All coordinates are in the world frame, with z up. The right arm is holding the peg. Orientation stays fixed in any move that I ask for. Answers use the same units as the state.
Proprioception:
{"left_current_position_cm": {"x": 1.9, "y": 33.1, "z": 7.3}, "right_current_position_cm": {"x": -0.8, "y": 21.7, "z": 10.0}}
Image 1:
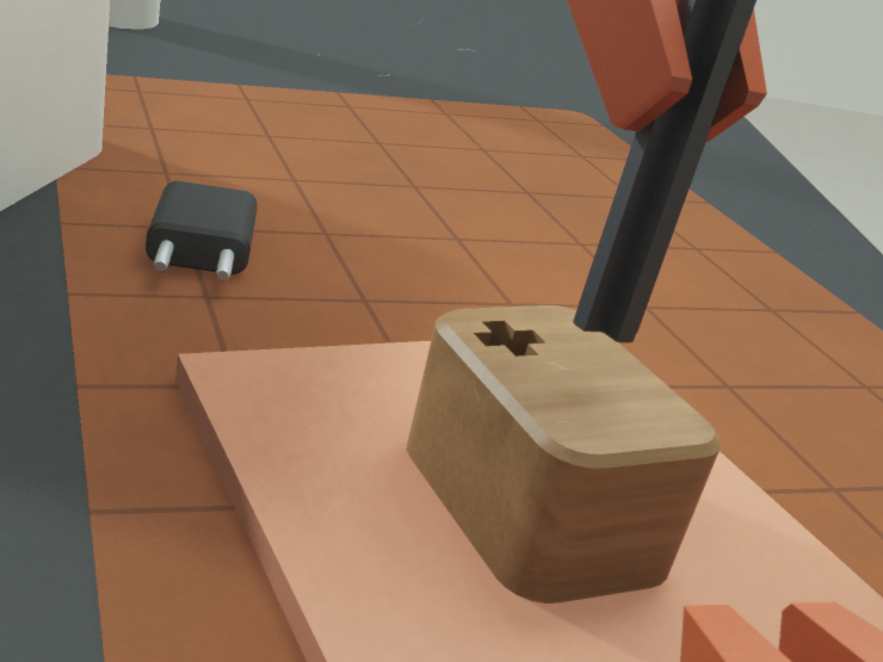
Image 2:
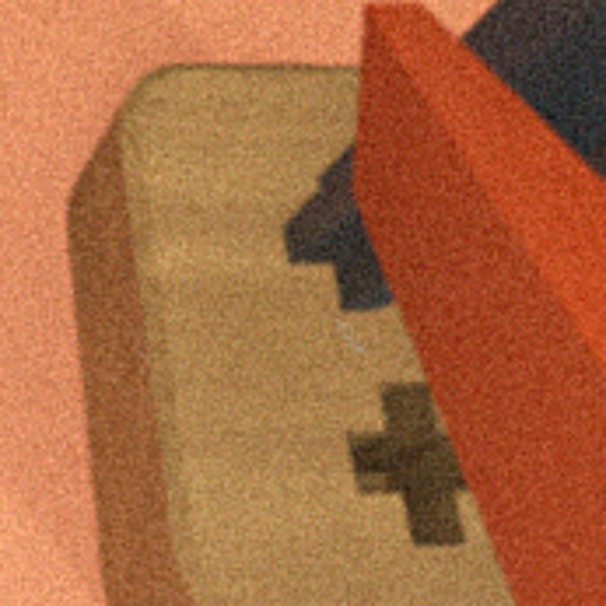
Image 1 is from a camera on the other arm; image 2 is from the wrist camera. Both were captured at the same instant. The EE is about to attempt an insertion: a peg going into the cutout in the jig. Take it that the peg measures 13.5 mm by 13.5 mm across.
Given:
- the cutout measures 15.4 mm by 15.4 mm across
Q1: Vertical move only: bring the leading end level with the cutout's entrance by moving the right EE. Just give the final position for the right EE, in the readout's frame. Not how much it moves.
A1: {"x": -0.8, "y": 21.7, "z": 8.8}
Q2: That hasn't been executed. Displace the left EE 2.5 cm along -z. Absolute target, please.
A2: {"x": 1.9, "y": 33.1, "z": 4.8}
